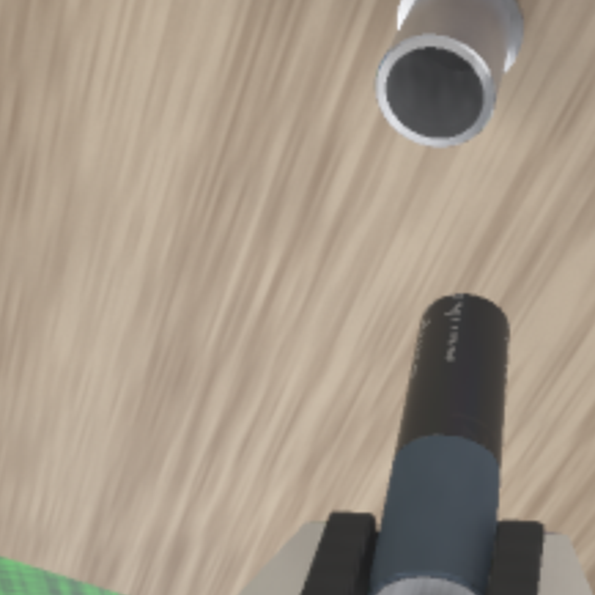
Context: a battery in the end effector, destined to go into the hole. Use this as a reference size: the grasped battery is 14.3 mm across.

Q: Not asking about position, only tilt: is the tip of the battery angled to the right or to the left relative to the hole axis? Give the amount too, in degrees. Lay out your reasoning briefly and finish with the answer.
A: Tip at x=465, y=327
30 mm back along its center line: x=446, y=474
If it were straight, that would be at x=435, y=470
The difference has a component of 11.2 px to the right
At about 7.63 px/mm, that's 11.2 / 7.63 = 1.5 mm
Its back end leans asin(1.5 / 30) = 3° that way, so its tip points to the left
Final answer: Left, 3°

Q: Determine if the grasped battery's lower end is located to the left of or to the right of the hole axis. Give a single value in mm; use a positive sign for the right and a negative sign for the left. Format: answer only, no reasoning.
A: +14.2

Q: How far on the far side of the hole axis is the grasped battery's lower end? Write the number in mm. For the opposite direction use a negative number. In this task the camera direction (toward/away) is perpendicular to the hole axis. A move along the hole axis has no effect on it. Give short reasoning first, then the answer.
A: Tip at x=465, y=327, hole at x=434, y=94
Gap along the axis ≈ 15.9 mm
Pushed straight in, it lands at x=477, y=270
Its miss has a component of 157.8 px further from the camera
Scale that way ≈ 5.25 px/mm
Offset = 157.8 / 5.25 = 30.1 mm
Final answer: +30.1

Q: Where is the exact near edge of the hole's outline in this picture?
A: x=445, y=49

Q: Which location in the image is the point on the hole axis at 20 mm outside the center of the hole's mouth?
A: x=411, y=154

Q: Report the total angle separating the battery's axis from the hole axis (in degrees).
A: 3°
